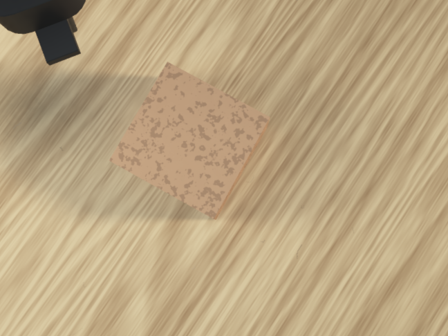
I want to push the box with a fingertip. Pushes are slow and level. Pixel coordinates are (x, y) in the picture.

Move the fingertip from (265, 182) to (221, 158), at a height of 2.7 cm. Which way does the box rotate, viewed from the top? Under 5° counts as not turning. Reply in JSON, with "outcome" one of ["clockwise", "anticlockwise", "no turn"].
{"outcome": "no turn"}

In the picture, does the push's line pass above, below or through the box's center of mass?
Through it

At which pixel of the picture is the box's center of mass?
(192, 143)

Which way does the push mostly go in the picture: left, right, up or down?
left
